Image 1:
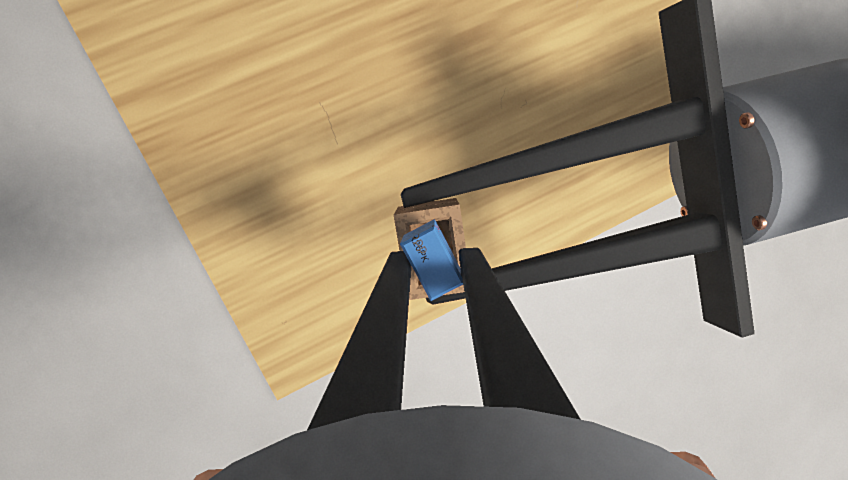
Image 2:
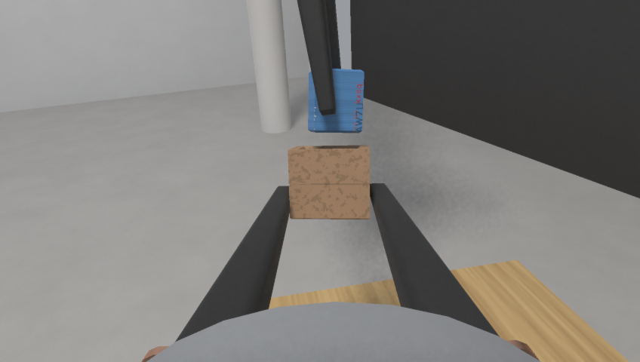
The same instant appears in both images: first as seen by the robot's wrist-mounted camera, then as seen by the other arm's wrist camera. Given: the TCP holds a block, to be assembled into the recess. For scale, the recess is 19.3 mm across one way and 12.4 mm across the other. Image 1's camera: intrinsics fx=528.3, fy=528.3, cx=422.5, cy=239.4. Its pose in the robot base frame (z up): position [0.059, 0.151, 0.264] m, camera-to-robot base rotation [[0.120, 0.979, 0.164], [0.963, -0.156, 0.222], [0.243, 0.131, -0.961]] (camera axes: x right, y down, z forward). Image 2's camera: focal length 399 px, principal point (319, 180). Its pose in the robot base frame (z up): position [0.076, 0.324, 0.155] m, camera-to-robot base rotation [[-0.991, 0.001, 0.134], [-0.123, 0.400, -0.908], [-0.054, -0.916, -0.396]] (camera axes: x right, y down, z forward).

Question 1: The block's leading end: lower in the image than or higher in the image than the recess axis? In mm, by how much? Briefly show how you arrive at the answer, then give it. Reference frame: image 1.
Leading end at (432, 251), recess at (433, 253)
Gap along the axis ≈ 5.3 mm
Pushed straight in, it lands at (432, 248)
Its miss has a component of 4.6 px toward the top of the picture
Scale that way ≈ 3.18 px/mm
Offset = 4.6 / 3.18 = 1.4 mm
=> Higher, 1.4 mm
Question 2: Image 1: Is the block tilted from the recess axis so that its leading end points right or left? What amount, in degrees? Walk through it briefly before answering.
Leading end at (432, 251)
20 mm back along its center line: (432, 263)
If it were straight, that would be at (433, 266)
The difference has a component of 0.5 px left
At about 3.82 px/mm, that's 0.5 / 3.82 = 0.1 mm
Its tail end leans asin(0.1 / 20) = 0° that way
=> 0 degrees
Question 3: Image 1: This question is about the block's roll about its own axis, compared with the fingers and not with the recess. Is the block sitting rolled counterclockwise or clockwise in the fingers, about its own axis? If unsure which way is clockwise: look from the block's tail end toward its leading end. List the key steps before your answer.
Across its leading end, its midline runs from (419, 258) to (445, 245)
Square in the fingers, that would run from (418, 252) to (447, 251)
So it's rolled about 25° counterclockwise
=> Counterclockwise
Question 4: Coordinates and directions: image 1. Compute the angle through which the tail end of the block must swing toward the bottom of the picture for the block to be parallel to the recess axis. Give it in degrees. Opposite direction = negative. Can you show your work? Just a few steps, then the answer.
Leading end at (432, 251)
20 mm back along its center line: (432, 263)
If it were straight, that would be at (433, 266)
The difference has a component of 3.0 px toward the top of the picture
At about 3.74 px/mm, that's 3.0 / 3.74 = 0.8 mm
Its tail end leans asin(0.8 / 20) = 2° that way, so its leading end points toward the bottom of the picture
=> 2
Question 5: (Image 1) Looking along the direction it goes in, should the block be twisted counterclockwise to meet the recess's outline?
No.
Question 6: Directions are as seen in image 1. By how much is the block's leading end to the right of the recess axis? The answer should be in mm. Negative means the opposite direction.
-0.2
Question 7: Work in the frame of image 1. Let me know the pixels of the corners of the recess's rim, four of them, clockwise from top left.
(408, 225), (448, 219), (457, 280), (418, 286)
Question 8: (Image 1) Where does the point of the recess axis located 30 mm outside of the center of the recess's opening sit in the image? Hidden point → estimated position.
(433, 275)
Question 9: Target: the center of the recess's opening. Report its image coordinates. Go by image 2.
(330, 147)
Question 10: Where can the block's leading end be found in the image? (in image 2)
(334, 132)
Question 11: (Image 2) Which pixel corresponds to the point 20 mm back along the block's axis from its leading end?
(335, 74)
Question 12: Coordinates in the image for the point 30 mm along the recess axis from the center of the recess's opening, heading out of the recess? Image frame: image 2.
(329, 60)
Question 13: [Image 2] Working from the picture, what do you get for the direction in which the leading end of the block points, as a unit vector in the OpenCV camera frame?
[-0.02, 0.99, 0.15]
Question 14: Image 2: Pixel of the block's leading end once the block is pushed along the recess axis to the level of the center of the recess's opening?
(334, 147)
